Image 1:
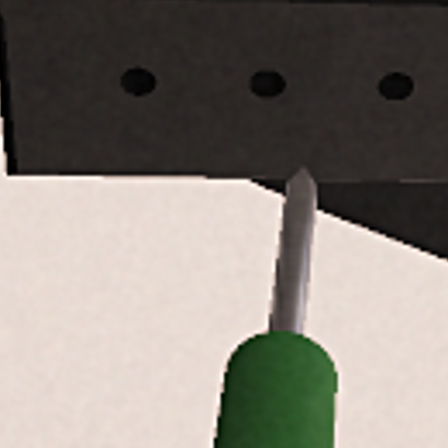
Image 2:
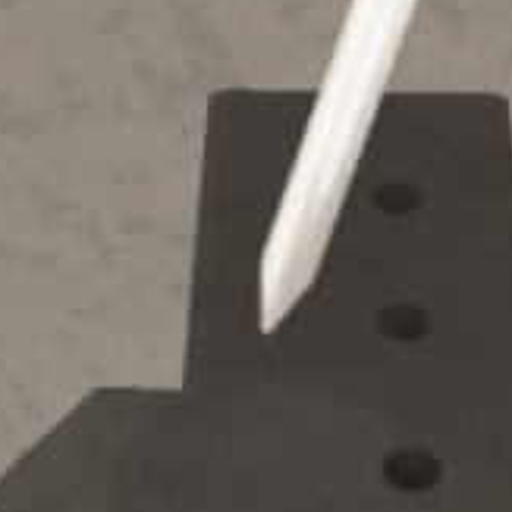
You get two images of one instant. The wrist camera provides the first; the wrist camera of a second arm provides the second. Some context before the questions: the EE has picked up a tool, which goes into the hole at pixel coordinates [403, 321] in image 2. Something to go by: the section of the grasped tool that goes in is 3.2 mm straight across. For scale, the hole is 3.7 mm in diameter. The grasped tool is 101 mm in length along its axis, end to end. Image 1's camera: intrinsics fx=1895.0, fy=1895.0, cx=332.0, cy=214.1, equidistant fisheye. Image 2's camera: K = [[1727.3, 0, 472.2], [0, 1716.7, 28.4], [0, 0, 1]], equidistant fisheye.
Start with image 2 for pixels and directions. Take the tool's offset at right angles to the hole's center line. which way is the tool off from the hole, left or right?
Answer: left

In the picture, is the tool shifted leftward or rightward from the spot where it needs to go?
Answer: It's shifted leftward.

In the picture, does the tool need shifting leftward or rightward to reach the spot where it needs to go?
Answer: It needs shifting rightward.

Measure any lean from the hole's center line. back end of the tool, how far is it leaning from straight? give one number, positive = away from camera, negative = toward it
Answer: +4°

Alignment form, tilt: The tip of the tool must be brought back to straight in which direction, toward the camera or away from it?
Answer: The tip must be brought back 4° away from the camera.

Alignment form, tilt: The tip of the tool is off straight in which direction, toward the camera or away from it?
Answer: The tip is off straight by 4° toward the camera.

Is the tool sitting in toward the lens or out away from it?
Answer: in

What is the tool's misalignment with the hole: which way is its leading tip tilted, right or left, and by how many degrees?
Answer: Left, 16 degrees

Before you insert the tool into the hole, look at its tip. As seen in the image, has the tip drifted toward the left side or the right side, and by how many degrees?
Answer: The left side, 16 degrees
